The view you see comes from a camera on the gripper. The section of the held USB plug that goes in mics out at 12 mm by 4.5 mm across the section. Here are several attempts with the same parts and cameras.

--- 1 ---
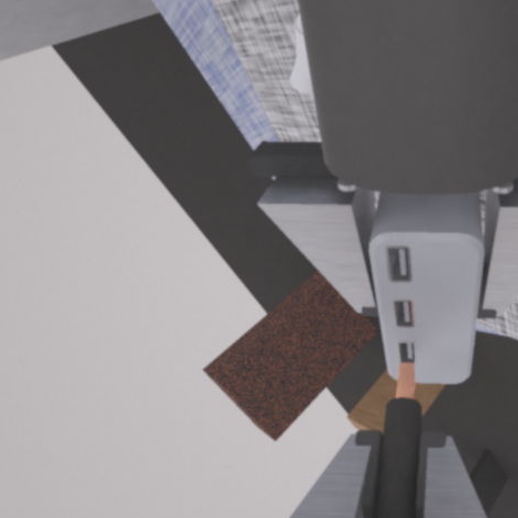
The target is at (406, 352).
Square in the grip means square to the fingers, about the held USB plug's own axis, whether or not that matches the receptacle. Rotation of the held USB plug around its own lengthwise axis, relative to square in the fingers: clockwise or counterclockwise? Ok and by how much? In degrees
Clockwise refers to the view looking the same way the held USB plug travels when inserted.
0 degrees

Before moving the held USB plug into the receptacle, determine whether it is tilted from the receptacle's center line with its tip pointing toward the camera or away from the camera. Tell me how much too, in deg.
0 degrees

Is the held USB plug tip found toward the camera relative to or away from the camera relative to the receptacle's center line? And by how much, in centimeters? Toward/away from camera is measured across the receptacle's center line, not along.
toward, 0.15 cm

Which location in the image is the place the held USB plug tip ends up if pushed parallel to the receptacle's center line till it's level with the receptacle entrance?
(409, 350)

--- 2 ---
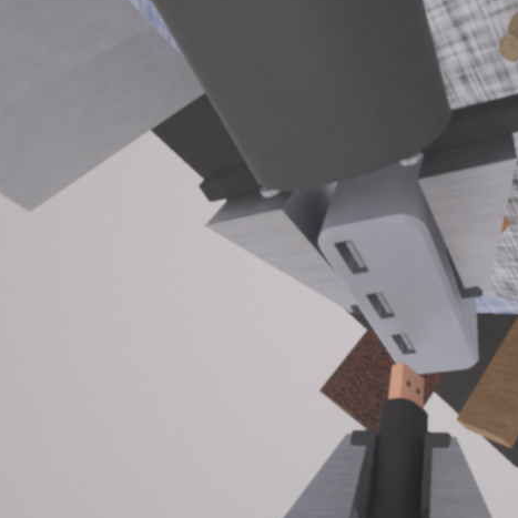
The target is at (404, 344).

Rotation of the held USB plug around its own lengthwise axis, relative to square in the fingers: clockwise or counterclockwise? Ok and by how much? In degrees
counterclockwise, 31 degrees

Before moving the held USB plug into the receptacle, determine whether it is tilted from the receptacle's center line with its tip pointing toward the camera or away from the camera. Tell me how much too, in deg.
0 degrees

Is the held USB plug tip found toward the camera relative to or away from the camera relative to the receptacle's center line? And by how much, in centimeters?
away, 0.02 cm

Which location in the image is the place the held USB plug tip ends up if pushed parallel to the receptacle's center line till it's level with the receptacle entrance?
(410, 345)

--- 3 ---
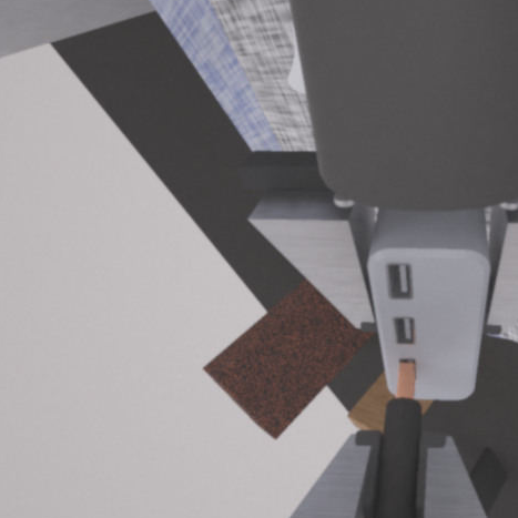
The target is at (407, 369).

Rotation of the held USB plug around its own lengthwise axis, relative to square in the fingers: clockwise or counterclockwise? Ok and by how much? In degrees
0 degrees

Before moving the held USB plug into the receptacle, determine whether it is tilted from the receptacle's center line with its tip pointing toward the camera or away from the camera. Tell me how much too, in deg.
0 degrees

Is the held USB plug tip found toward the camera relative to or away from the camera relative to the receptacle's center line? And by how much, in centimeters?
0.00 cm

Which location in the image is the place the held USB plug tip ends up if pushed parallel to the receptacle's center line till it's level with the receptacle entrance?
(407, 369)

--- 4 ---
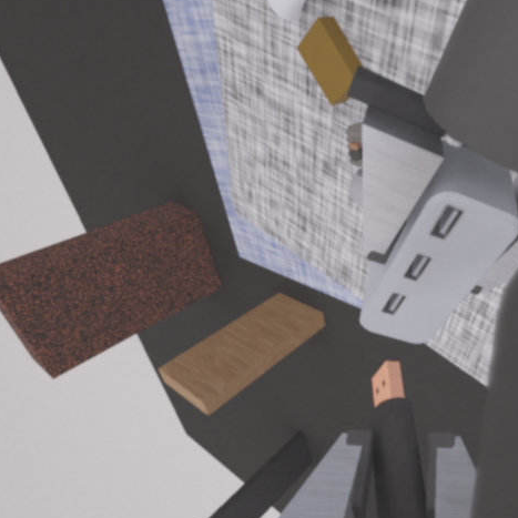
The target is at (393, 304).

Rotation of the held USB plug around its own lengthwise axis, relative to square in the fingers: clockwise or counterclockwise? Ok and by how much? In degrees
clockwise, 27 degrees

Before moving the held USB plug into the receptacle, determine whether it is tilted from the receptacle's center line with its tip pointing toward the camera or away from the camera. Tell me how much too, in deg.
toward, 3 degrees

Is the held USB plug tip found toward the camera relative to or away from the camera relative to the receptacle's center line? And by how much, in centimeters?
0.00 cm

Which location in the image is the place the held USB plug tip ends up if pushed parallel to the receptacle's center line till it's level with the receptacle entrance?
(393, 303)

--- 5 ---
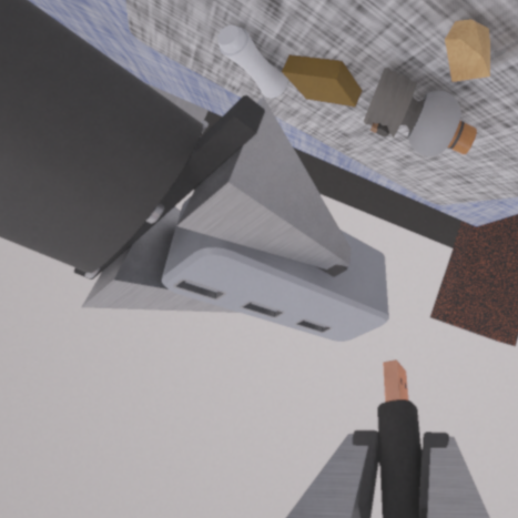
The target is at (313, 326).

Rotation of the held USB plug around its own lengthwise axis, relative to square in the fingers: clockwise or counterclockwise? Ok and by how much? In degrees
counterclockwise, 10 degrees

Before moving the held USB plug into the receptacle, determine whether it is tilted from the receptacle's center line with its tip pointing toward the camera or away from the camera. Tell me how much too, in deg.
0 degrees

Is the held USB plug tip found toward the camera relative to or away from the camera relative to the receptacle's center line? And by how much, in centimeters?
toward, 2.23 cm

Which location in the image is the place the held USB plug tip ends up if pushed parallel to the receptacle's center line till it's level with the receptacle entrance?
(389, 295)

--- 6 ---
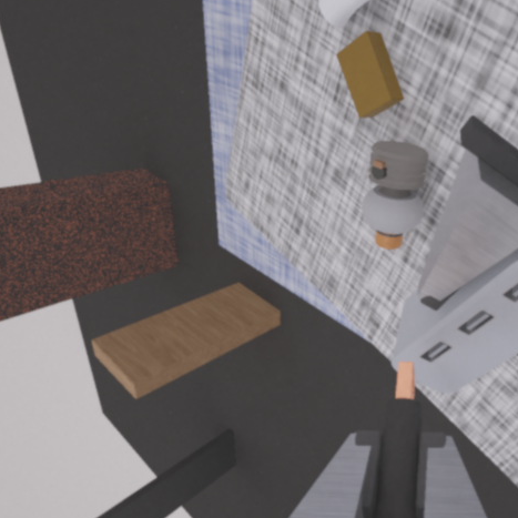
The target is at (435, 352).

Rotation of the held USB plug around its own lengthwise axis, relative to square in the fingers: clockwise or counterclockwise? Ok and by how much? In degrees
0 degrees

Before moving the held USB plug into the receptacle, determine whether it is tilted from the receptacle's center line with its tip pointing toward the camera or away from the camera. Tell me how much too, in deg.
toward, 6 degrees

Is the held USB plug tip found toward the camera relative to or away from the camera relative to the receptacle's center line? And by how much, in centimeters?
toward, 0.46 cm

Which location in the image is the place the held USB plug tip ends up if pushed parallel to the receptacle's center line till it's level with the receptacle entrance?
(412, 340)

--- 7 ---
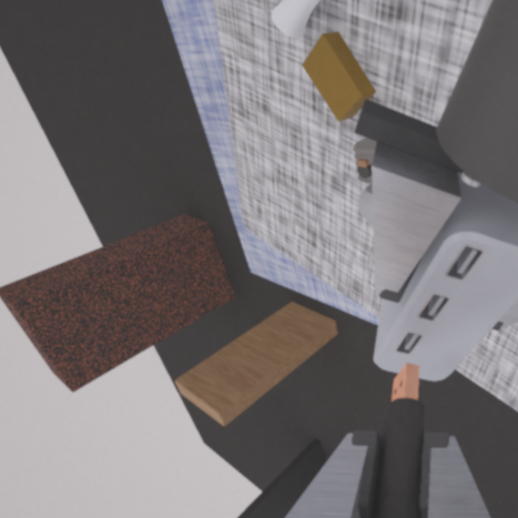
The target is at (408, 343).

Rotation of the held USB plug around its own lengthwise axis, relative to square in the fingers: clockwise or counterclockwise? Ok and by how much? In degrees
clockwise, 23 degrees

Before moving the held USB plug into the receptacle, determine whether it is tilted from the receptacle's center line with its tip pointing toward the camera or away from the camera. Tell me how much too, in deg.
away, 1 degree

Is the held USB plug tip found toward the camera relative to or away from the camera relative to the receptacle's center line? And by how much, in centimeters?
0.00 cm

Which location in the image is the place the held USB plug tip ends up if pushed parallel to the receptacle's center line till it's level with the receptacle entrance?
(408, 343)

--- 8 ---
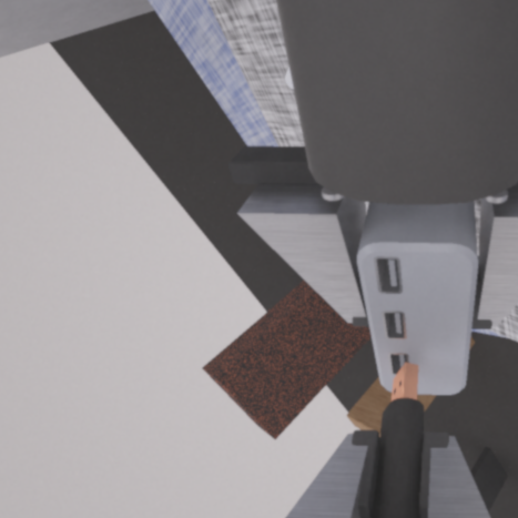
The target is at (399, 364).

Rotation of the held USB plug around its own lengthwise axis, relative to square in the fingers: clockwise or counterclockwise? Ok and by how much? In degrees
clockwise, 22 degrees

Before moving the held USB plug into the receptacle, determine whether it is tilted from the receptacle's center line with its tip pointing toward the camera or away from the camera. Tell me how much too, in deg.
0 degrees

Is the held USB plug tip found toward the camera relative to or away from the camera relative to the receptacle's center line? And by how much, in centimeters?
0.00 cm

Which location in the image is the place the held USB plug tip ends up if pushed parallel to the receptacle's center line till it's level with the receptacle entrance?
(406, 365)
